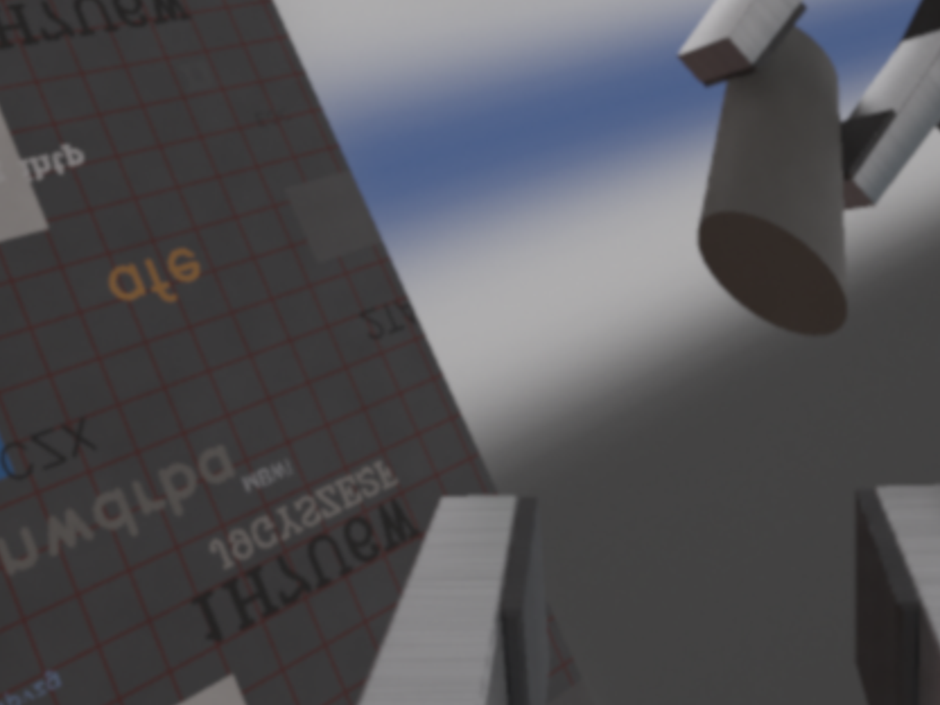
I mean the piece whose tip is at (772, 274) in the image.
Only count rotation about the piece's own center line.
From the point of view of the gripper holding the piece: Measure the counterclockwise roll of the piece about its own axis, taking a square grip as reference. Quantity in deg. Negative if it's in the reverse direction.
-11

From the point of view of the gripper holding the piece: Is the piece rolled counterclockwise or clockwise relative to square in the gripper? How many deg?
11° clockwise

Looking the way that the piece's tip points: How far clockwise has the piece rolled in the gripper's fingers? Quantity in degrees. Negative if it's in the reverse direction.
+11
